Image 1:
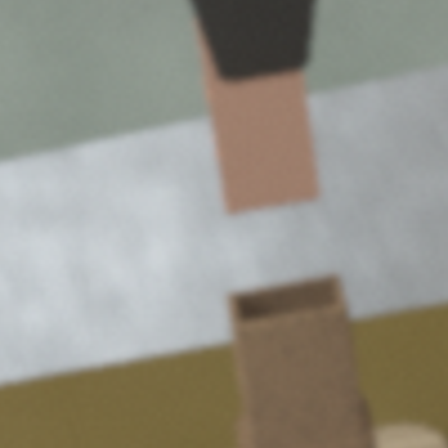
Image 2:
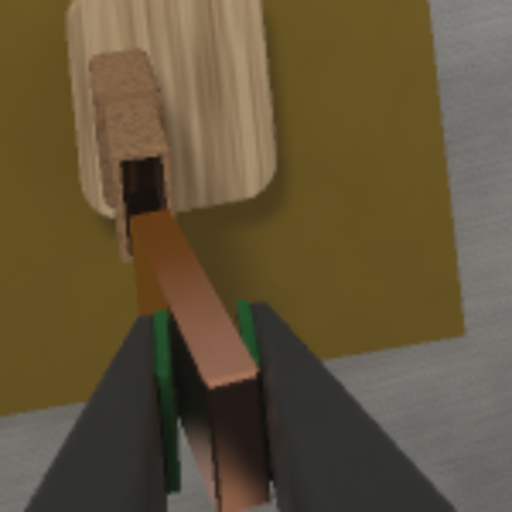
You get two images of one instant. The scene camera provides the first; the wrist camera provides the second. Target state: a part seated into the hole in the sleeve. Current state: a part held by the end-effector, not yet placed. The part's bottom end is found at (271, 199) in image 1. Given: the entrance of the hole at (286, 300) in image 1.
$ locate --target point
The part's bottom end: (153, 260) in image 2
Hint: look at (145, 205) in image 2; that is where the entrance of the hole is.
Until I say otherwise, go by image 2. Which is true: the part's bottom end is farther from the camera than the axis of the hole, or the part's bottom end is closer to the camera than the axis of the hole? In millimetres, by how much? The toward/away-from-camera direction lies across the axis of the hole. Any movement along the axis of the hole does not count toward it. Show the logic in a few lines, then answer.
Image 2: tip at (153, 260), hole at (145, 205)
Image 1: tip at (271, 199), hole at (286, 300)
Let g be the gap along the axis, d the offset away from image 2's camera, and s the offset to the right in image 2
s ≈ -0.8 mm
In image 2 it looks 9.3 mm out along the axis: 0.39 g + 0.92 d = 9.3
In image 1 it looks 19.2 mm out along the axis: 0.8 g + 0.1 d + 0.59 s = 19.2
Solving: g = 24.6 mm, d = -0.3 mm
Answer: closer, 0.3 mm
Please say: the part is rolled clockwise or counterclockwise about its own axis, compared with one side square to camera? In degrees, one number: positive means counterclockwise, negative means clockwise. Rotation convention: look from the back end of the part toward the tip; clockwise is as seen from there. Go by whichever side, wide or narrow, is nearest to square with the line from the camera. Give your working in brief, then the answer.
Across its tip, its midline runs from (136, 264) to (169, 257)
Square to the camera, that would run from (137, 269) to (168, 251)
So it's rolled about 19° clockwise
Answer: -19
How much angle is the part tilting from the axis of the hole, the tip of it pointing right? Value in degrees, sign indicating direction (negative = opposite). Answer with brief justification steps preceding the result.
Tip at (153, 260)
50 mm back along its center line: (228, 421)
If it were straight, that would be at (188, 429)
The difference has a component of 40.5 px right
At about 7.24 px/mm, that's 40.5 / 7.24 = 5.6 mm
Its back end leans asin(5.6 / 50) = 6° that way, so its tip points left
Answer: -6
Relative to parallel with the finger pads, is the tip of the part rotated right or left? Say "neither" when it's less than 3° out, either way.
left
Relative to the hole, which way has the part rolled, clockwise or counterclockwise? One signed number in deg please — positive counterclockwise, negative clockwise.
0
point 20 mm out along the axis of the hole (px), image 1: (274, 216)
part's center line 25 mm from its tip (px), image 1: (254, 82)
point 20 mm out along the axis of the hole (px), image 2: (155, 249)
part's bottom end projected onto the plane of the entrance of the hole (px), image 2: (141, 205)
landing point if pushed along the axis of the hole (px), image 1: (286, 302)
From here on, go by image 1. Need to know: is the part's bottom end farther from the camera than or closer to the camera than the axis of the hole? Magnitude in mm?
closer, 0.8 mm
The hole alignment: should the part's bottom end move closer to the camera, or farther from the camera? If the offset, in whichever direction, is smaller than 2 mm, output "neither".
neither
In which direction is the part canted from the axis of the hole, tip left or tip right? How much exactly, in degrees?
0°
